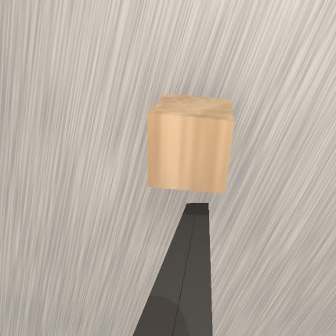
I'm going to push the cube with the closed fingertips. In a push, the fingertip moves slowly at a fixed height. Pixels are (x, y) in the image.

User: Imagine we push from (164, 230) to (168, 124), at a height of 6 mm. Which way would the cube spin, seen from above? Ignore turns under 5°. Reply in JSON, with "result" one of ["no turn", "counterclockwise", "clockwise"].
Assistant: {"result": "clockwise"}

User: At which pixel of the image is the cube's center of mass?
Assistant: (193, 139)
